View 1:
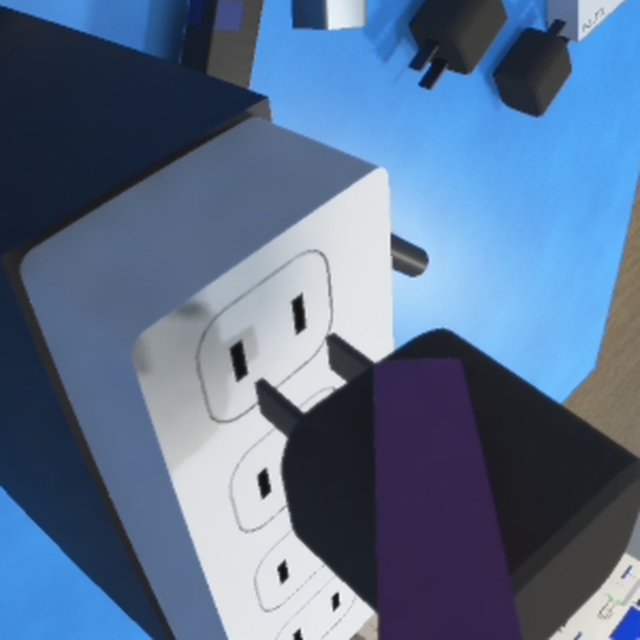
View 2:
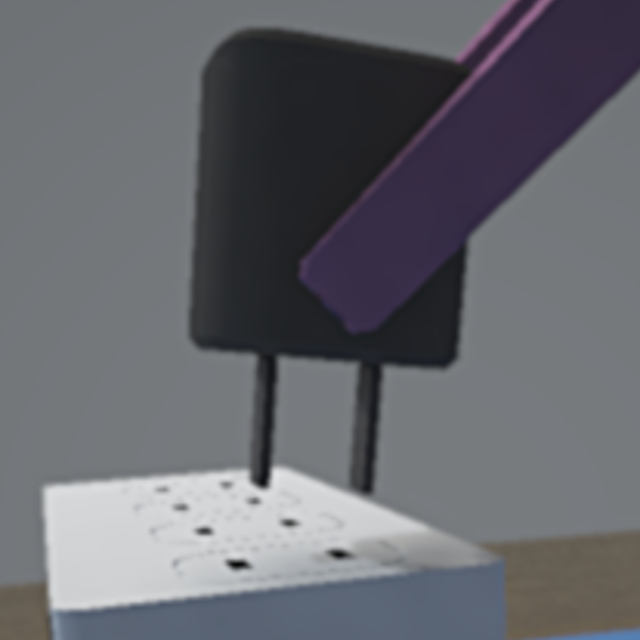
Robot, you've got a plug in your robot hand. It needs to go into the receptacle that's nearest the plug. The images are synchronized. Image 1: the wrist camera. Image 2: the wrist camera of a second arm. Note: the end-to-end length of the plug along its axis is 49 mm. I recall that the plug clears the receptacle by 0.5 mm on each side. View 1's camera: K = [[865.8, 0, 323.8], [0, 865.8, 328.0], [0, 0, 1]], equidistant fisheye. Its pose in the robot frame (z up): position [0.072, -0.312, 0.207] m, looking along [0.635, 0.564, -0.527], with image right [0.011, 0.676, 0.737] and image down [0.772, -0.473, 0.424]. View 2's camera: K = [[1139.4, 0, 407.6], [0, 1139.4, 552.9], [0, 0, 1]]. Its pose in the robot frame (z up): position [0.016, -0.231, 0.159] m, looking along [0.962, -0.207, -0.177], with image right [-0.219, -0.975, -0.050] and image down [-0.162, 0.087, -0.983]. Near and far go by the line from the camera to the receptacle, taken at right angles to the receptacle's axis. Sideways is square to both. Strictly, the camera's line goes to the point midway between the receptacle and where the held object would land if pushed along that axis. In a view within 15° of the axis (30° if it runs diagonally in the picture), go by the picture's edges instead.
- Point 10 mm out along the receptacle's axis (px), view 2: (283, 478)
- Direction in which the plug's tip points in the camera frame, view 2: [-0.08, 0.98, 0.15]
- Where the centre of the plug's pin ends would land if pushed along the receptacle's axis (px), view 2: (315, 557)
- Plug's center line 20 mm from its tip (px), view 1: (392, 450)
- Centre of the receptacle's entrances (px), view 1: (269, 337)
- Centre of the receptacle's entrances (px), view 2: (289, 559)

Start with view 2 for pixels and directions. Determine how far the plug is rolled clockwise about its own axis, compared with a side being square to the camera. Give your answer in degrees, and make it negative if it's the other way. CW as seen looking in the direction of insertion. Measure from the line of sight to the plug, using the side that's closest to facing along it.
-13
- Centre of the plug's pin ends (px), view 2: (310, 489)
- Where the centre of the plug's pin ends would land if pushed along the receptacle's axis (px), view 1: (254, 345)

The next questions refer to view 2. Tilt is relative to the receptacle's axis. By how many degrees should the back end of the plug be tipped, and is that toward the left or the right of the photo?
8°, toward the left.

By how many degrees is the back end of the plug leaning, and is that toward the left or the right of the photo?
8°, toward the right.
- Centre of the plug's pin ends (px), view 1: (295, 371)

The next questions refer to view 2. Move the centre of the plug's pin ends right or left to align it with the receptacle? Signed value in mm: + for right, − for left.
-3

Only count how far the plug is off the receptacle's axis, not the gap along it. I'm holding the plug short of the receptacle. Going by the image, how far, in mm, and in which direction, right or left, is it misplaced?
3 mm, right

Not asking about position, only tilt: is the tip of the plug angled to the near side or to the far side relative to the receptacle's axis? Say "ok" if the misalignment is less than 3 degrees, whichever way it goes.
ok
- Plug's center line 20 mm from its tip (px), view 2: (322, 323)
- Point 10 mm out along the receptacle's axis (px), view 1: (319, 367)

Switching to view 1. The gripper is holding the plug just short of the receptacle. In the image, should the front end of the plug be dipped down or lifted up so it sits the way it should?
down

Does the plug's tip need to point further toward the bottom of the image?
Yes
